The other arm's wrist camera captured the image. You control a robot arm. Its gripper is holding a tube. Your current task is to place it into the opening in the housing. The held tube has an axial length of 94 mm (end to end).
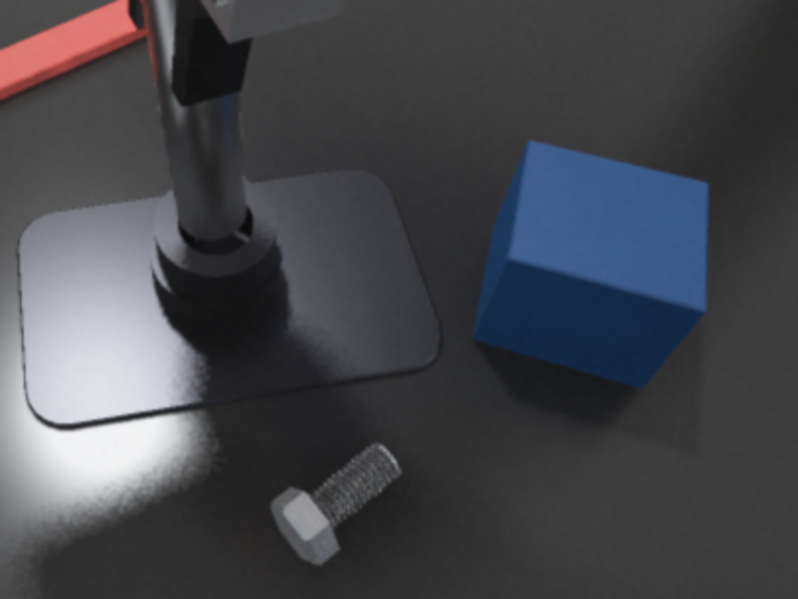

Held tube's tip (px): (211, 210)
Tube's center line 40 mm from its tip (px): (200, 115)
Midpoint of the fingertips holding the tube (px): (182, 50)
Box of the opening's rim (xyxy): [177, 191, 254, 255]
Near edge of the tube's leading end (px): (212, 240)
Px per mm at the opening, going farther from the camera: 3.1
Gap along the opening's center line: 3.0 mm
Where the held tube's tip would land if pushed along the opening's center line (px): (211, 216)
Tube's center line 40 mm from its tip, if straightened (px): (209, 114)
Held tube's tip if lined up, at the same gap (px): (215, 216)

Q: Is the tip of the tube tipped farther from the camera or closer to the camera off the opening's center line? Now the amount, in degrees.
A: 0°

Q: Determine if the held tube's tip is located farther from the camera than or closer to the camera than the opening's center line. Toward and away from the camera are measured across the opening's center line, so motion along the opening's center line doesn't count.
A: Farther

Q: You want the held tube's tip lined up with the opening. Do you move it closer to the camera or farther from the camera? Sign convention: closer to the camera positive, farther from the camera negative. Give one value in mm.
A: +1.9

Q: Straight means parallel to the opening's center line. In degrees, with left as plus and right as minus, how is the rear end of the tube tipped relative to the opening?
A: +3°

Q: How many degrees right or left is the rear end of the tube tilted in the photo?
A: 3° left.
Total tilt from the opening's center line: 3°
